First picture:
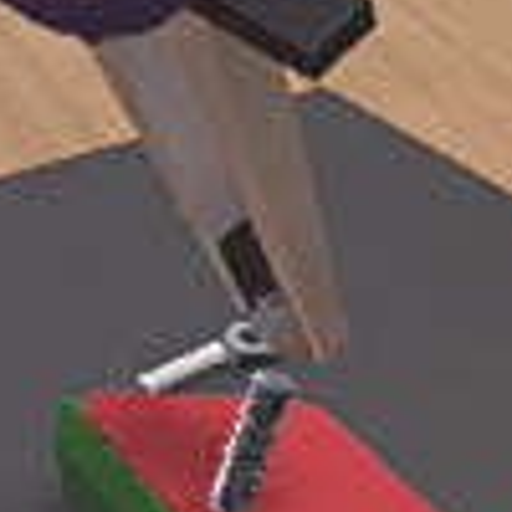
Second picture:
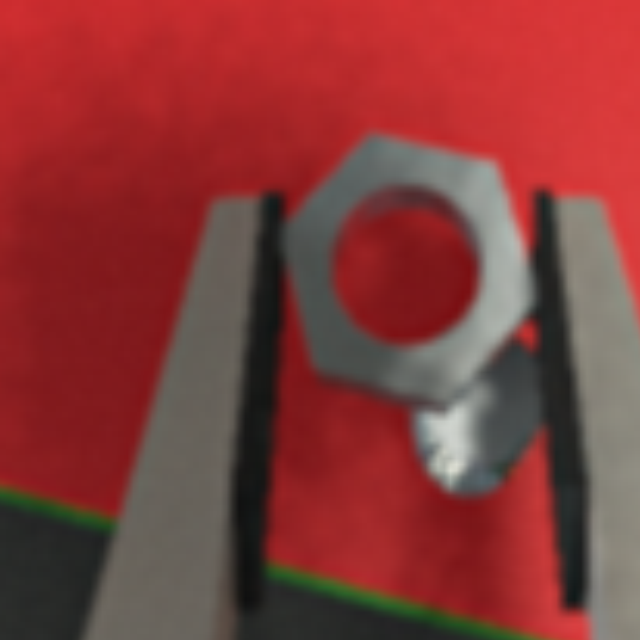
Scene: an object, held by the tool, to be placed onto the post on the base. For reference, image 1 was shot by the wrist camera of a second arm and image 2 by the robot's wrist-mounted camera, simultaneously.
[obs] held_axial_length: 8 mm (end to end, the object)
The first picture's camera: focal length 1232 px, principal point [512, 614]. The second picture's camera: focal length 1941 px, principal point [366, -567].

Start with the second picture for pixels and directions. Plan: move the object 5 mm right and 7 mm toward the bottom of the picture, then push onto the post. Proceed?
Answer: Yes. It's already straight, so go ahead.
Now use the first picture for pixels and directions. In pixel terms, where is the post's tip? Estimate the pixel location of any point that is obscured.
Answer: [275, 378]
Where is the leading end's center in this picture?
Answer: [285, 342]
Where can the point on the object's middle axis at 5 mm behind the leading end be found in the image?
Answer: [292, 323]
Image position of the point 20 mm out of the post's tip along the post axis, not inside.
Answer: [302, 299]
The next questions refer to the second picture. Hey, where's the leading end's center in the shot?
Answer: [407, 284]
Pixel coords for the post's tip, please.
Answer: [481, 392]
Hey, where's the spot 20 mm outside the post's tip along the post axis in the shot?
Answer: [491, 360]
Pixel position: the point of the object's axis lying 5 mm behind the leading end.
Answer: [407, 272]
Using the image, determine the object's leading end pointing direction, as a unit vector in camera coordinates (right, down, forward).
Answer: [0.02, 0.54, 0.84]
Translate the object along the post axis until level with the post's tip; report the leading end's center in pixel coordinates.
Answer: [407, 296]
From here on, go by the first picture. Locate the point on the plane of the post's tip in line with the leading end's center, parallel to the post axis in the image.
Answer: [277, 365]
